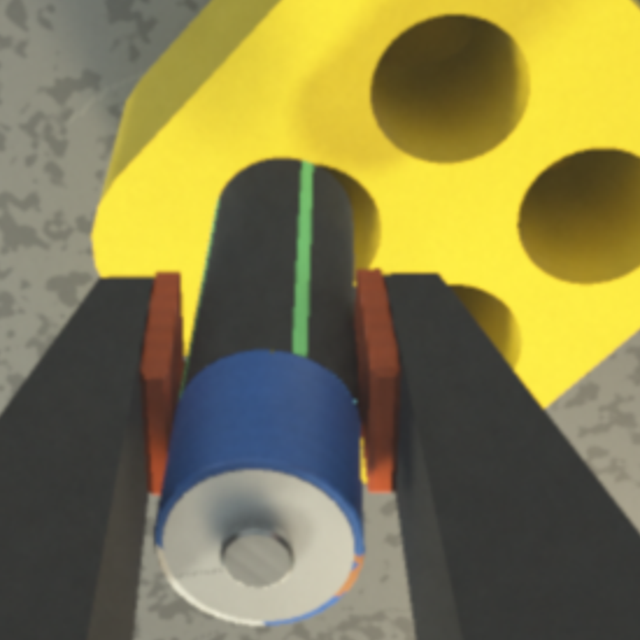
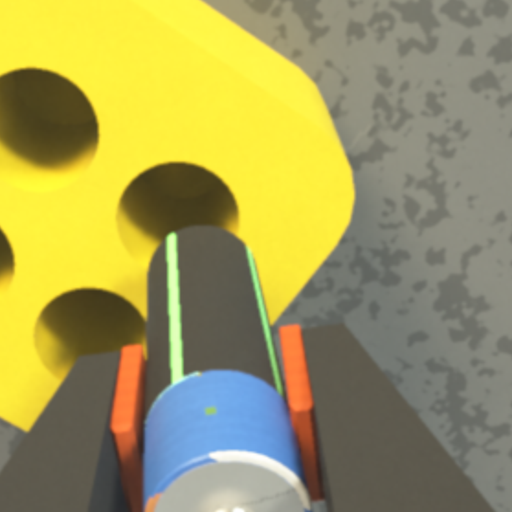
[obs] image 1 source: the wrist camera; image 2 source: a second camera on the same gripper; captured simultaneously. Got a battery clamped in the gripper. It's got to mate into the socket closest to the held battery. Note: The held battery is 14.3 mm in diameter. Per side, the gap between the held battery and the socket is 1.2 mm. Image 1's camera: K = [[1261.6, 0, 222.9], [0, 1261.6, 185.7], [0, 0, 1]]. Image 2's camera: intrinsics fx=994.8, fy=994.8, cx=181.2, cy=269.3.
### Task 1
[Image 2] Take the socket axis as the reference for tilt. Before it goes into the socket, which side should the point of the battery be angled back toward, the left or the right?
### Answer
It should be angled back toward the right.

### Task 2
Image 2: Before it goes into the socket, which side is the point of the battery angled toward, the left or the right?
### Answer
It's angled toward the left.

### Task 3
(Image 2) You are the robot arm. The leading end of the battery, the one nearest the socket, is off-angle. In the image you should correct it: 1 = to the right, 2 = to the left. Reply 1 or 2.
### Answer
1

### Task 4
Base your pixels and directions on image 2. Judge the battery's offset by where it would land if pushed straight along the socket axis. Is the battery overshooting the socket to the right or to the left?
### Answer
right

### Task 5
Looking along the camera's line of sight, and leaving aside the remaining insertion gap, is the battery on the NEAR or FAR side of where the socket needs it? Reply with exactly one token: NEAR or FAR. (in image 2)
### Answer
FAR

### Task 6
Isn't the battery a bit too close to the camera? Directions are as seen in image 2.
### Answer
No

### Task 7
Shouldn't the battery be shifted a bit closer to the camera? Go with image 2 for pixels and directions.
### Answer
Yes
